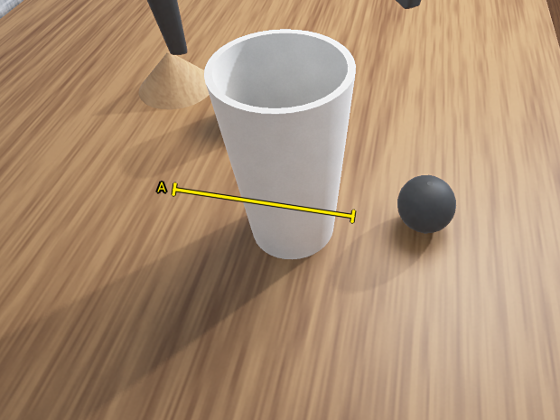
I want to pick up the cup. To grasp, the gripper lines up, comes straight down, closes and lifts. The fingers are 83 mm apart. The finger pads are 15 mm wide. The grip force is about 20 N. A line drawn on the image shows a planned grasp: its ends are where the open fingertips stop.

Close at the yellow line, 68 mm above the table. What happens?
It slips out as the fingers close.
